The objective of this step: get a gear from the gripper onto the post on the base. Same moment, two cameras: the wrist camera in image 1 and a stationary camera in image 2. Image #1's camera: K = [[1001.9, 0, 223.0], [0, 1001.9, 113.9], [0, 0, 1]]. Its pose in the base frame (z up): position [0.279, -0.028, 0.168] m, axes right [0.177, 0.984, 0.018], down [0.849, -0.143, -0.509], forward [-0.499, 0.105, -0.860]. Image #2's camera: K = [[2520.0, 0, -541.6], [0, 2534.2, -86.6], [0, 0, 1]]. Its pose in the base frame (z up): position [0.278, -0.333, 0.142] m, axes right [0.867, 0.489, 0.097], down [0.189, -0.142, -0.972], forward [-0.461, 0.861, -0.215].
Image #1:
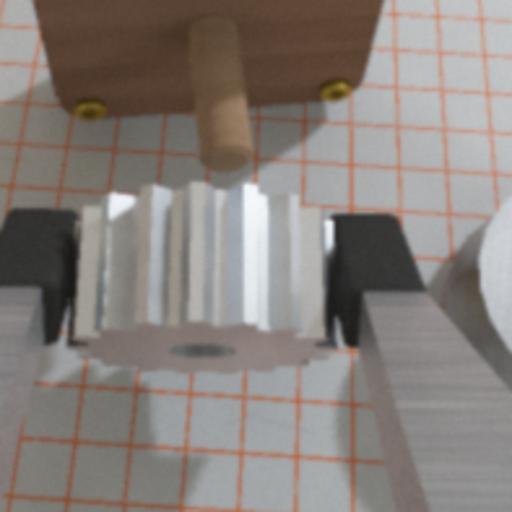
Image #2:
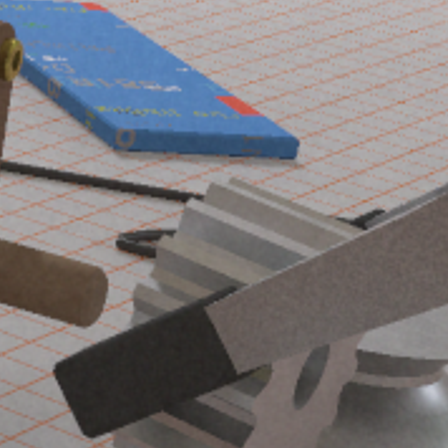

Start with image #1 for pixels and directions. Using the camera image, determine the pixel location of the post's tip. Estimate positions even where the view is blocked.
(227, 163)
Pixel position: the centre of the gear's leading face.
(204, 226)
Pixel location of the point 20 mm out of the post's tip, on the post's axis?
(241, 284)
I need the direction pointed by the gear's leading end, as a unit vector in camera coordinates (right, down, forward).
[0.01, -0.91, 0.41]
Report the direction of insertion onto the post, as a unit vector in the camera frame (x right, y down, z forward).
[-0.10, -0.86, 0.51]
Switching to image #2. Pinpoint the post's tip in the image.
(99, 299)
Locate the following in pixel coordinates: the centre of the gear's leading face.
(177, 313)
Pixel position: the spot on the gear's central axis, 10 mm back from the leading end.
(250, 346)
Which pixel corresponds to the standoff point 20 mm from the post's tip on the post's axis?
(249, 343)
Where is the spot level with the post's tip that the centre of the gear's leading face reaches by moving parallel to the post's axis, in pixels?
(89, 288)
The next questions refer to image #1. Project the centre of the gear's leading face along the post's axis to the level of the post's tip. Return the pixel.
(197, 157)
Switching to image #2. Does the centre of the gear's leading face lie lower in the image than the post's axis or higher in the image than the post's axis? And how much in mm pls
Higher, 1.1 mm
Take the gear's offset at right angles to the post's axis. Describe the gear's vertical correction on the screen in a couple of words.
Move it down
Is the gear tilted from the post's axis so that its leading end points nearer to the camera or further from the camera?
Further
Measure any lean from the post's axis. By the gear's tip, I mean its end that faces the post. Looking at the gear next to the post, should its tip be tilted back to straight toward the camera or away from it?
Its tip should be tilted back toward the camera.
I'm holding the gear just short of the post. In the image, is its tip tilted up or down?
Up
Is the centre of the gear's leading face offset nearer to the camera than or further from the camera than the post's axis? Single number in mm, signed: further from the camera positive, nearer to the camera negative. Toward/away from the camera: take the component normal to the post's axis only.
-5.4
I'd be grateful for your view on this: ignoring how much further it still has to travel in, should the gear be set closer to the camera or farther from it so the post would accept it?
farther
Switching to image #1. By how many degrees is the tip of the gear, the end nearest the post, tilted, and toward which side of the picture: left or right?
7° to the right
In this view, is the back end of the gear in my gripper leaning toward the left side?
Yes
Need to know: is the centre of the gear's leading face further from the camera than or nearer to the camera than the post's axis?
Nearer
